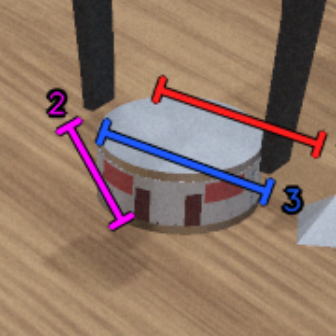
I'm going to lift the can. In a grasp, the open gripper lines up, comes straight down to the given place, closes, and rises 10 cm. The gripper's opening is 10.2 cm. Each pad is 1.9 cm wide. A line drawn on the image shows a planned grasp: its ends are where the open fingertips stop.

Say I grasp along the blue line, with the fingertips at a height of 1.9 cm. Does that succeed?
Yes
